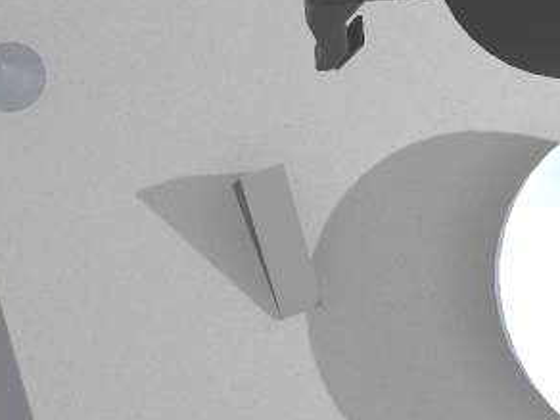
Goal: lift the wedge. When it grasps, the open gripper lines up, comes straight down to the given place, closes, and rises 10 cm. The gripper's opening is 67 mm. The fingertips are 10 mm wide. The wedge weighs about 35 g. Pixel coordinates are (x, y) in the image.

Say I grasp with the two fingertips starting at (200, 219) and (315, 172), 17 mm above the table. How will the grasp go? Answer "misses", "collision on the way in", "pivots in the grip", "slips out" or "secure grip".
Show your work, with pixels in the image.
Way in: clear.
The fingers overlap it by 20 mm from their tips.
Width at the pads: 23 mm
Once gripped, the pads press on it head-on.
Weight: about 35 g
Center of mass: (273, 224), 17 mm horizontally from the middle of where it's gripped
The pads can hold that.
Answer: secure grip
